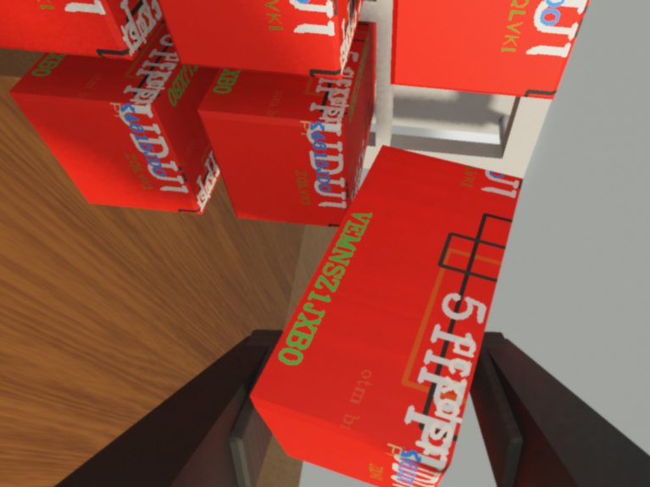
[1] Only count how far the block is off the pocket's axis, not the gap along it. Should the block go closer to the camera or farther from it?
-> Closer
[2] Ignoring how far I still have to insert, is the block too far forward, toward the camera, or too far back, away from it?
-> It's too far back.
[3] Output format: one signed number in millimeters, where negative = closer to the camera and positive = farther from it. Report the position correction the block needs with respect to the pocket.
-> -4.3
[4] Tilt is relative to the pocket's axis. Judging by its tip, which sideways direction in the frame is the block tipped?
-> Right
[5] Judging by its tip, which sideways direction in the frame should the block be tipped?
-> Left
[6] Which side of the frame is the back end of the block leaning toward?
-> Left
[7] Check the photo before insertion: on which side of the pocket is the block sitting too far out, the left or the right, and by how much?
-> The left, 1.8 mm
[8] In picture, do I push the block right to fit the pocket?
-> Yes
